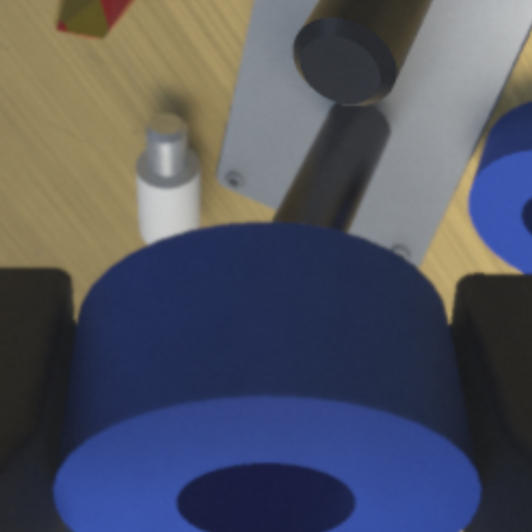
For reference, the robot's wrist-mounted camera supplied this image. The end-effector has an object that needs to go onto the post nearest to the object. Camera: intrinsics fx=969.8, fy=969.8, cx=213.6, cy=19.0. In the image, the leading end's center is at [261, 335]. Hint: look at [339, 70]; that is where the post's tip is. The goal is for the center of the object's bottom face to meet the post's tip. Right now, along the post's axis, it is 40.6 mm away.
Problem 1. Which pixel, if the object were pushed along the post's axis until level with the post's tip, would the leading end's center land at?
[380, 85]

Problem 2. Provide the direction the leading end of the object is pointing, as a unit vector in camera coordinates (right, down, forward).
[0.01, -0.64, 0.76]

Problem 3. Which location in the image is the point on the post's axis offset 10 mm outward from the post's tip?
[313, 118]

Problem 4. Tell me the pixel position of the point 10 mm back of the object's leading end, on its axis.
[263, 434]

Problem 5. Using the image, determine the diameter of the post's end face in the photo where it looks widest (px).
85

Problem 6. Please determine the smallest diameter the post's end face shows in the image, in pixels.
62

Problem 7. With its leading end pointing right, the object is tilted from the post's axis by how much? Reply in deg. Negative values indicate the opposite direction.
-23

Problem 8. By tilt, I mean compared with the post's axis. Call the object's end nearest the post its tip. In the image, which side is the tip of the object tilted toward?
Left

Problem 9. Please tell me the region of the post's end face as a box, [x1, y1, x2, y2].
[300, 36, 380, 103]
